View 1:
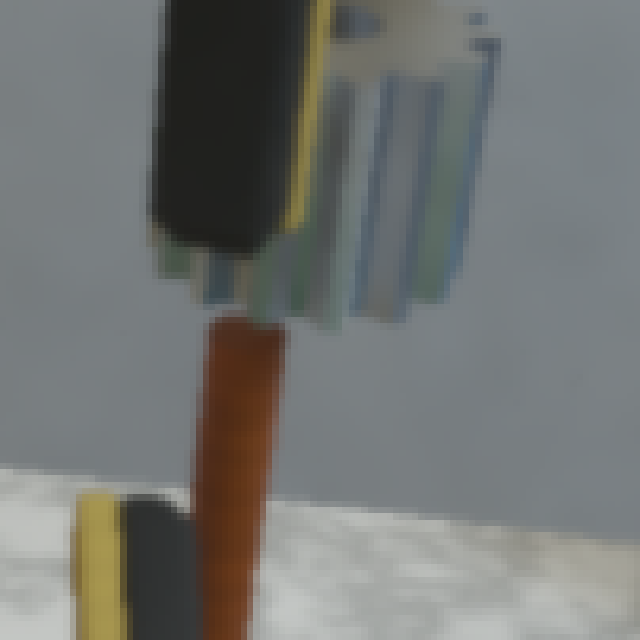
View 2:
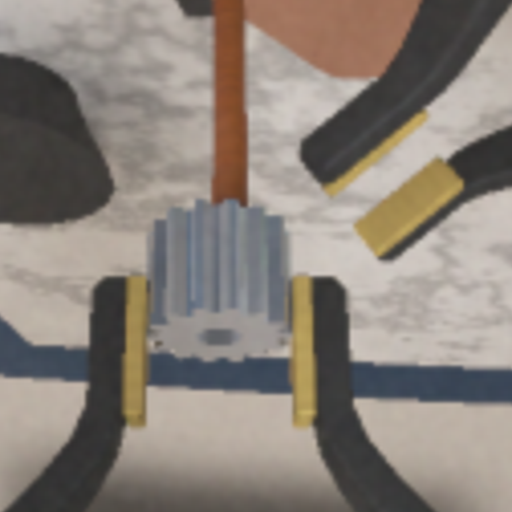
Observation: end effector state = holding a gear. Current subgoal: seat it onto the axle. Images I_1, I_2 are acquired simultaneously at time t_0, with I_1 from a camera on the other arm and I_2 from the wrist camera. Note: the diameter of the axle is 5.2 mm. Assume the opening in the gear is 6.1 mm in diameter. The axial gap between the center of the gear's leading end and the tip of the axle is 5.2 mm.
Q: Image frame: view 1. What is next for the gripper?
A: Move the gear 2.8 mm to the left and 0.9 mm toward the viewer. Then guide it straight on.
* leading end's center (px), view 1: x=301, y=256
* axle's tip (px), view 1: x=247, y=331
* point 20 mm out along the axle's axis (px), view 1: x=282, y=33
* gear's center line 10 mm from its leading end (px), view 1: x=320, y=107
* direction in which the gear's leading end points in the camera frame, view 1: [-0.01, 0.81, 0.58]
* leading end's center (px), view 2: x=219, y=233
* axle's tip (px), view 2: x=230, y=208
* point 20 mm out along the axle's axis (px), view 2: x=231, y=339
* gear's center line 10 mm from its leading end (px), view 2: x=219, y=299
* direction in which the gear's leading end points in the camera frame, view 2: [0.00, -0.92, 0.40]
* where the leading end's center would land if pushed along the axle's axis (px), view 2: x=219, y=200
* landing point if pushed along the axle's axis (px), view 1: x=292, y=329
